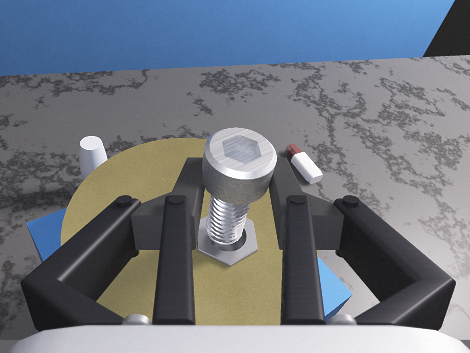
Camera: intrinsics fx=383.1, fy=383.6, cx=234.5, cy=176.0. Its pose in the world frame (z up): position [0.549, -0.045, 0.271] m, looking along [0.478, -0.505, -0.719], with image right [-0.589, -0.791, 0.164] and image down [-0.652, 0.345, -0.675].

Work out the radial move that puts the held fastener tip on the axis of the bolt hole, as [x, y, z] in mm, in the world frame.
[-0.2, -2.6, 0.0]

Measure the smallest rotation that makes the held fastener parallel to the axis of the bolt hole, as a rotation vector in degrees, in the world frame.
[1, 0, 0]

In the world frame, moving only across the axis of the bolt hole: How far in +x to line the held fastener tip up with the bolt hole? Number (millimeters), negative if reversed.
-0.2

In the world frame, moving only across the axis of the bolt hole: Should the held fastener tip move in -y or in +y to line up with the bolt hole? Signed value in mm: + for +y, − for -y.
-2.6

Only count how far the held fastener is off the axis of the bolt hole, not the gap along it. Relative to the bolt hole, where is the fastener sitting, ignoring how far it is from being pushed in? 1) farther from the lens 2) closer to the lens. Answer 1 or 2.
2

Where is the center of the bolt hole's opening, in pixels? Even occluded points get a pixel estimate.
(227, 234)

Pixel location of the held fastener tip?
(223, 229)

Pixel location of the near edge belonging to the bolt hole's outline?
(222, 250)

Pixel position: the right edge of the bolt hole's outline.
(246, 239)

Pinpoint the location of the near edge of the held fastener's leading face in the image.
(220, 243)

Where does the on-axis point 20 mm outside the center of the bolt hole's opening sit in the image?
(234, 205)

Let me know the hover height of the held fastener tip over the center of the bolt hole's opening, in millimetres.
5.1 mm

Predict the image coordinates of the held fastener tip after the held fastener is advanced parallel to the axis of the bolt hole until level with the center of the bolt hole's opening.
(222, 236)
